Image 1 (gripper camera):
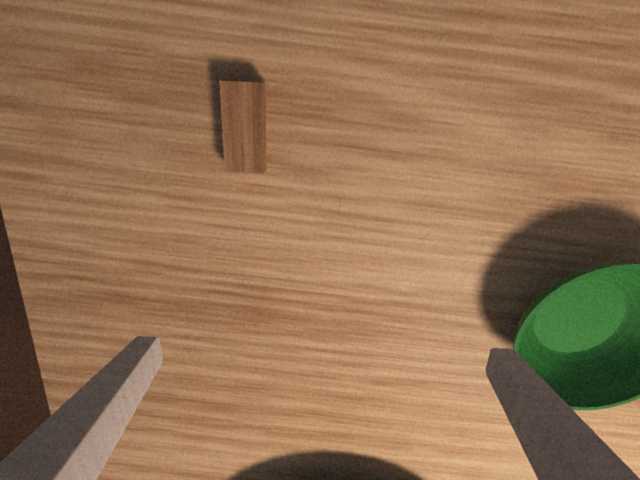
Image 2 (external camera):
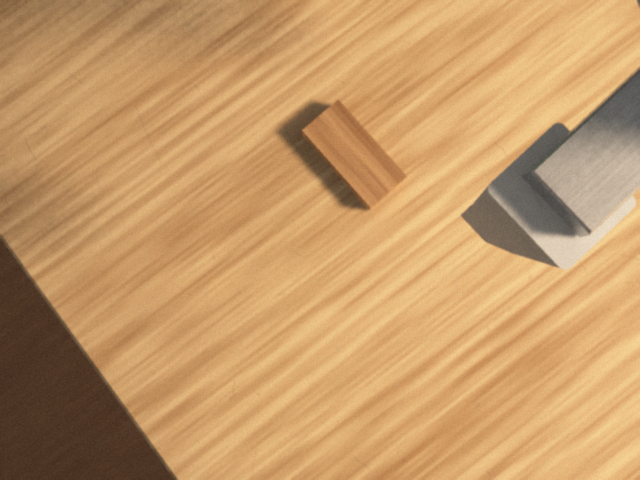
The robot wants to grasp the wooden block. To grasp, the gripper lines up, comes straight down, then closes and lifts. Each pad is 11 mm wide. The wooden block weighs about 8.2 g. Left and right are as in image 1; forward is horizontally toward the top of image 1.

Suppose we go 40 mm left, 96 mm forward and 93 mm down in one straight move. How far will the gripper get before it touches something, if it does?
All the way
